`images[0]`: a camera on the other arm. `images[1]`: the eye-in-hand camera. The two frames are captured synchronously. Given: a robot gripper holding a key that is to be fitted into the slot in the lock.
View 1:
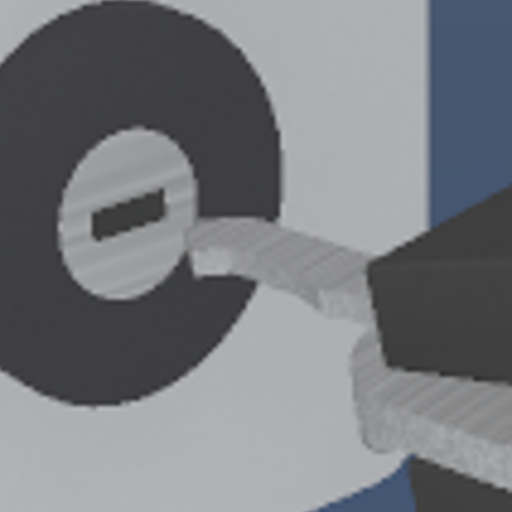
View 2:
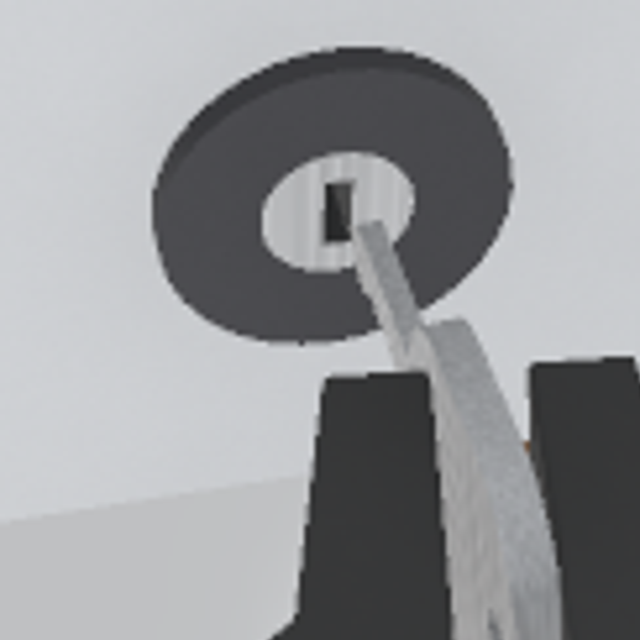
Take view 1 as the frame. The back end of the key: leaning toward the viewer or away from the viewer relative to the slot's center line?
away
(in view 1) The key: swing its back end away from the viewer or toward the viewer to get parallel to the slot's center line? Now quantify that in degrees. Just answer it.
7 degrees toward
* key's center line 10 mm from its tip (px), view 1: (295, 270)
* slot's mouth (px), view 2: (337, 212)
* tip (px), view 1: (194, 237)
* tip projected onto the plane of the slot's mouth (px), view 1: (154, 218)
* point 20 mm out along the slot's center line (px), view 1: (299, 296)
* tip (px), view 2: (363, 233)
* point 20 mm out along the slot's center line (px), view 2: (398, 403)
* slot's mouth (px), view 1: (128, 215)
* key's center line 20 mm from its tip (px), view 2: (429, 402)
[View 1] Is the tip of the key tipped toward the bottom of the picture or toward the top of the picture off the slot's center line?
down
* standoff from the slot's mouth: 0.0050 m
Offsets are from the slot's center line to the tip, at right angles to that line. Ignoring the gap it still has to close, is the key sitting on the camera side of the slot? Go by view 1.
No
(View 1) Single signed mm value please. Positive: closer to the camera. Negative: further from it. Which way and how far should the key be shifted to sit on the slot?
2.3
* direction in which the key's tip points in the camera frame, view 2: [-0.22, -0.40, 0.89]
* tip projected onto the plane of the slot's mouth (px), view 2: (349, 190)
